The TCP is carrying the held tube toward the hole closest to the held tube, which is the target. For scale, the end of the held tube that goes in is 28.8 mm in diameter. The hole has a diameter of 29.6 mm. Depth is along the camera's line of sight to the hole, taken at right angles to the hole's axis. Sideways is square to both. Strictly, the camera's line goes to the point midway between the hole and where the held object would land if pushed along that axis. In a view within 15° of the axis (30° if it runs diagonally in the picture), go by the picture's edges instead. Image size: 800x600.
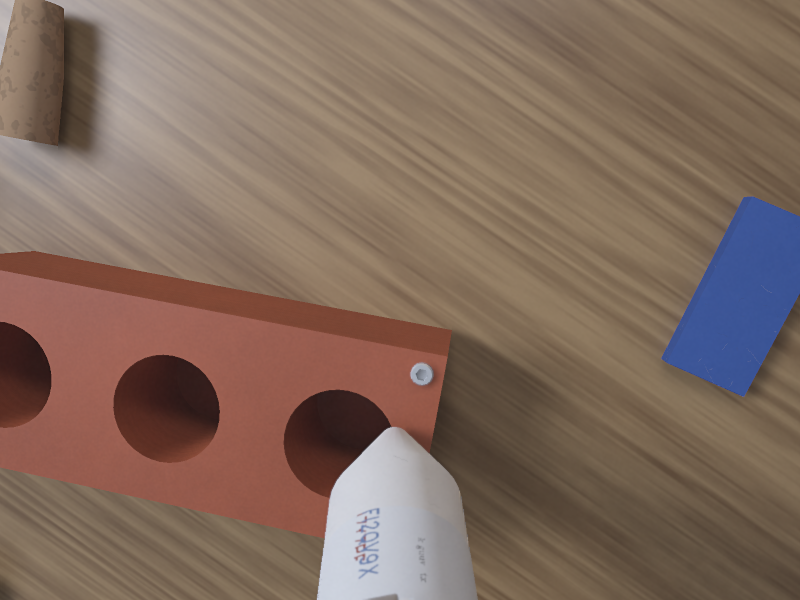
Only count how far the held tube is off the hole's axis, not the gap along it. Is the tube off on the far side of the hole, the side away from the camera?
No
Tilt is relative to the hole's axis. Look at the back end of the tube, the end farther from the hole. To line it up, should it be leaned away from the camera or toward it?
Toward it
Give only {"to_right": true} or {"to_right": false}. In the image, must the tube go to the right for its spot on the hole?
{"to_right": false}
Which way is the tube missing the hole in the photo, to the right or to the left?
It's missing it to the right.
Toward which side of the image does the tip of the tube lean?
Left
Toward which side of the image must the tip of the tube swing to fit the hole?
Right
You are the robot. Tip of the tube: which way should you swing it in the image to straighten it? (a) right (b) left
a
